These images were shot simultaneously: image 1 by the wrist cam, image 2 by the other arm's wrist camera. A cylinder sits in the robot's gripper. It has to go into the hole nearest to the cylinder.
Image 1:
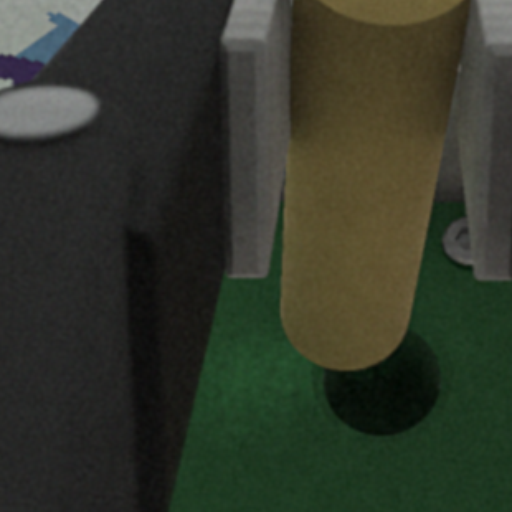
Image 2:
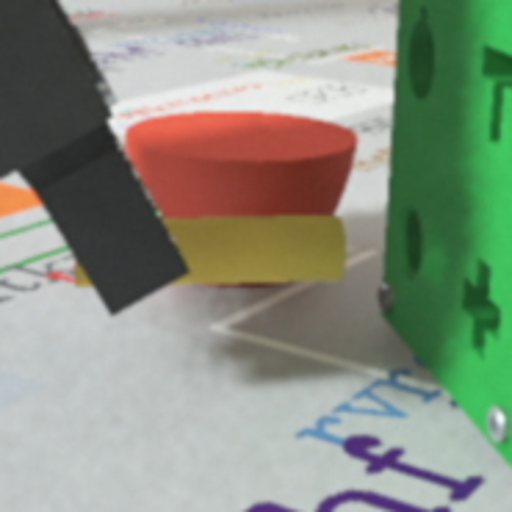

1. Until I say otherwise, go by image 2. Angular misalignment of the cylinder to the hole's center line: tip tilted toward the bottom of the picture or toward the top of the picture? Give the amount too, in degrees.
down, 1°
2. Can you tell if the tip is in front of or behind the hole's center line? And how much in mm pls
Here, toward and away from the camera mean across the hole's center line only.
in front, 3.6 mm
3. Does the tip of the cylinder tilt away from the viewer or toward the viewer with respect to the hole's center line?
toward
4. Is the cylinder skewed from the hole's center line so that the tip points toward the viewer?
yes
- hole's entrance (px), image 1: [382, 372]
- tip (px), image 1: [345, 308]
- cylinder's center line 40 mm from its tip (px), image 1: [379, 20]
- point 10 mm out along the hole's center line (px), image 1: [384, 325]
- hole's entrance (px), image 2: [409, 242]
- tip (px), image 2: [339, 247]
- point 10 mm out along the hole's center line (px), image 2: [357, 244]
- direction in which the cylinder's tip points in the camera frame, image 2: [0.98, -0.02, 0.18]
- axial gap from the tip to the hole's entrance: 14.5 mm
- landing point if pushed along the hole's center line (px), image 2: [416, 244]
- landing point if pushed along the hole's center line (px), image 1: [346, 379]
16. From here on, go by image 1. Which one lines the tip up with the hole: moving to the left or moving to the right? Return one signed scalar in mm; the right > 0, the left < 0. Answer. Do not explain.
3.5
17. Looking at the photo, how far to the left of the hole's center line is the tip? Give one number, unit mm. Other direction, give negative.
3.5
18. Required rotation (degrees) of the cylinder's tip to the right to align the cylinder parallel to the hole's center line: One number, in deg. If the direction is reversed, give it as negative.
4
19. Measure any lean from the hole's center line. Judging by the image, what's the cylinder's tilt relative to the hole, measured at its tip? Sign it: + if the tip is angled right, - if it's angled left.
-4°
